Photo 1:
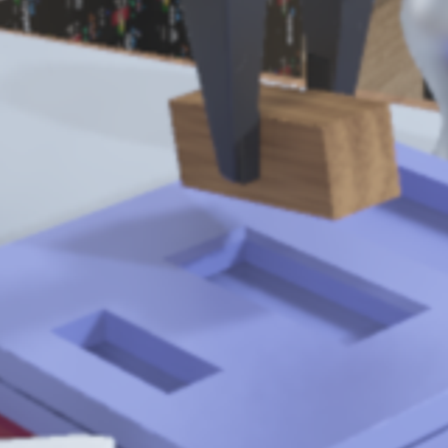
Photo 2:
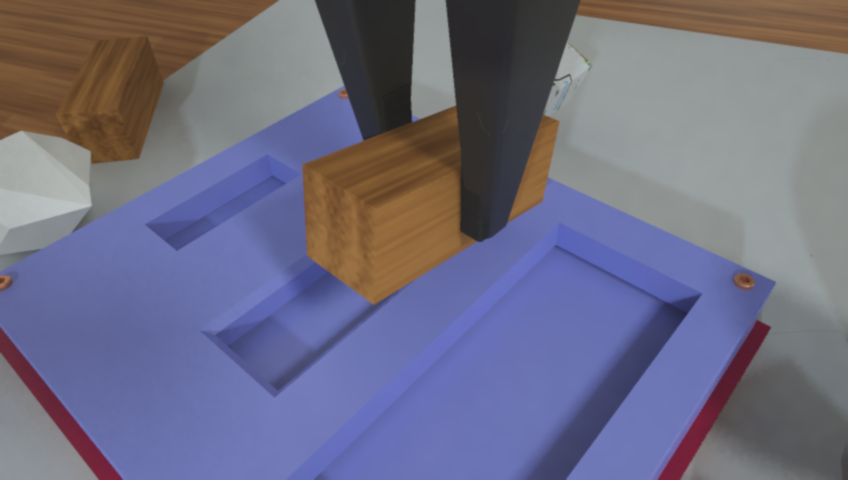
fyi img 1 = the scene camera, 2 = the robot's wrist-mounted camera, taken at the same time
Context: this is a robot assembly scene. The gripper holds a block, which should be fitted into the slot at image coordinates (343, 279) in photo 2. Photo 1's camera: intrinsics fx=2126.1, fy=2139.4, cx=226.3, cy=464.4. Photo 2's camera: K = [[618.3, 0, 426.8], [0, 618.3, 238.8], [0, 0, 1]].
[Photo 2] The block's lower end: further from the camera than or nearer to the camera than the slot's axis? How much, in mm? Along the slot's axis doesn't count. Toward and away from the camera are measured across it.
further, 0.8 mm
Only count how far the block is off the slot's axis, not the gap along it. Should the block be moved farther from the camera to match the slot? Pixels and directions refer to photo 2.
No
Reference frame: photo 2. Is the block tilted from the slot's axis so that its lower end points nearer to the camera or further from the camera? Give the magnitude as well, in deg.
nearer, 7°
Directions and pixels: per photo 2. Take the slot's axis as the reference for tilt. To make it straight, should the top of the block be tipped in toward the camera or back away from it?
It should be tipped 7 degrees in toward the camera.
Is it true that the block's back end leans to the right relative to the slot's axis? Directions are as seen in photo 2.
yes
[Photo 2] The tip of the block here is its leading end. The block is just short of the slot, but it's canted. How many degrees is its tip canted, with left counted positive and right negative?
+7°
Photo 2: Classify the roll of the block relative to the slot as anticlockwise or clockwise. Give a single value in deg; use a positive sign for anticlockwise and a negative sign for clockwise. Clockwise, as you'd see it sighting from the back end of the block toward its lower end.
-2
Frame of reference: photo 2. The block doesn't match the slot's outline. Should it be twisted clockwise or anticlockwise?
anticlockwise
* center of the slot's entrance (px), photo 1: (293, 282)
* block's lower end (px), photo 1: (287, 190)
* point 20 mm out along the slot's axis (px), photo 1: (292, 199)
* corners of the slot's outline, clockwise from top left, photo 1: (173, 258), (244, 230), (419, 308), (348, 340)
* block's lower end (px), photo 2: (434, 226)
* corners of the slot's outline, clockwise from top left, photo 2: (212, 329), (393, 199), (457, 235), (276, 385)
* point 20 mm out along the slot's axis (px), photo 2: (331, 213)
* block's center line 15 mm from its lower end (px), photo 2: (440, 167)
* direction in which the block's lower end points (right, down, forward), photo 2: [-0.07, 0.81, 0.58]
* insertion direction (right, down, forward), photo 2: [0.03, 0.73, 0.69]
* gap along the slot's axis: 12.8 mm
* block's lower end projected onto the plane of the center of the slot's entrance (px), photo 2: (435, 266)
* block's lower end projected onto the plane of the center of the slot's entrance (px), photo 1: (287, 241)
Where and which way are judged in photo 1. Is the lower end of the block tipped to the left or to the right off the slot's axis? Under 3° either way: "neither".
right
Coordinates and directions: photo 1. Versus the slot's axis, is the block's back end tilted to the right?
no
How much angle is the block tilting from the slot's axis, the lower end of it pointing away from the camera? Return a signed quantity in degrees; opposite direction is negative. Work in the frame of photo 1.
-6
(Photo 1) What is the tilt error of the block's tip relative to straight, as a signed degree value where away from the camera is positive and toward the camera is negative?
-6°
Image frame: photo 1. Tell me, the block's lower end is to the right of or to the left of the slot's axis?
left
